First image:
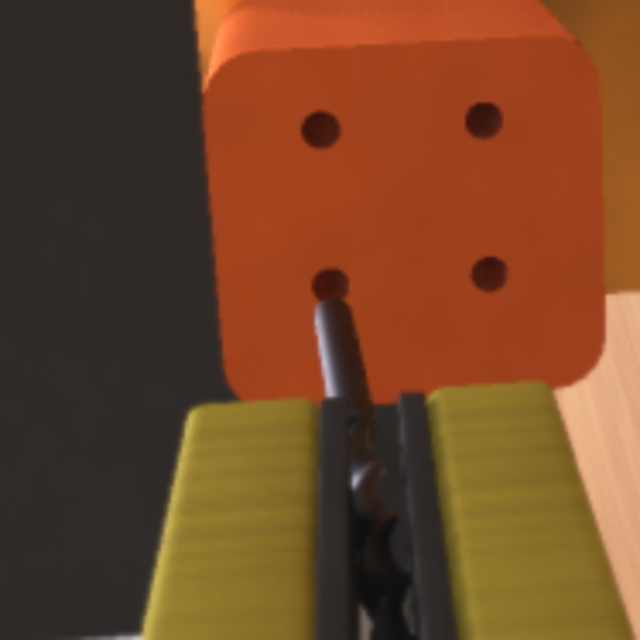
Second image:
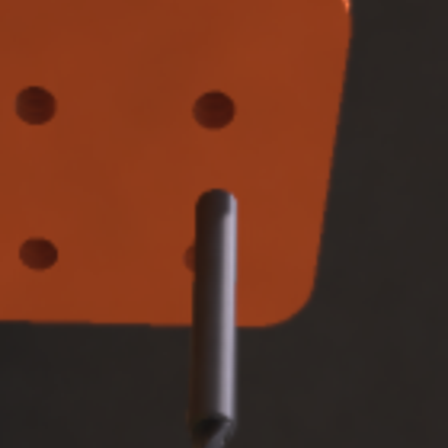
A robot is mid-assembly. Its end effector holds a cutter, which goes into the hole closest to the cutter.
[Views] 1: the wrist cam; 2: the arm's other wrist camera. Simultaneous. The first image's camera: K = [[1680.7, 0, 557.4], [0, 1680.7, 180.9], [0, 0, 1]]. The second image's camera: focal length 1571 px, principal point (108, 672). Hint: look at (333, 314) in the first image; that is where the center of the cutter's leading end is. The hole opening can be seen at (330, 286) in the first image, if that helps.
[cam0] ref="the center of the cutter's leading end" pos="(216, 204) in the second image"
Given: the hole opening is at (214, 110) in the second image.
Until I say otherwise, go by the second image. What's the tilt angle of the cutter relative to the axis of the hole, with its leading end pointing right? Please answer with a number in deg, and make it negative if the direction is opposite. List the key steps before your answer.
Leading end at (216, 204)
20 mm back along its center line: (212, 358)
If it were straight, that would be at (222, 357)
The difference has a component of 9.5 px left
At about 12.82 px/mm, that's 9.5 / 12.82 = 0.7 mm
Its tail end leans asin(0.7 / 20) = 2° that way, so its leading end points right
Answer: 2
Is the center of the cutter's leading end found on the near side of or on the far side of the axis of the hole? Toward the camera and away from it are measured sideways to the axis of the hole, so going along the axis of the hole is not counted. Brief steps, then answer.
The second image: leading end at (216, 204), hole at (214, 110)
The first image: leading end at (333, 314), hole at (330, 286)
Let g be the gap along the axis, d the offset away from the second image's camera, and s the offset to the right in the second image
s ≈ -0.1 mm
In the second image it looks 7.6 mm out along the axis: 0.53 g + 0.85 d = 7.6
In the first image it looks 2.7 mm out along the axis: 0.31 g - 0.95 d + 0.09 s = 2.7
Solving: g = 12.4 mm, d = 1.2 mm
Answer: Far side
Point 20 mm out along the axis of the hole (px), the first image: (336, 356)
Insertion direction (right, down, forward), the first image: [-0.15, -0.25, 0.95]
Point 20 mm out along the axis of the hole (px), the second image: (219, 247)
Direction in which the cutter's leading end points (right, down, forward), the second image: [0.06, -0.79, 0.62]
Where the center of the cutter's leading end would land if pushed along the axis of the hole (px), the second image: (213, 123)
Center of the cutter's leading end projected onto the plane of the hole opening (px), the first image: (330, 274)
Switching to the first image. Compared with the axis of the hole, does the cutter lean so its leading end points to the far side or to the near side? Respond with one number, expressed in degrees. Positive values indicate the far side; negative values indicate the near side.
0
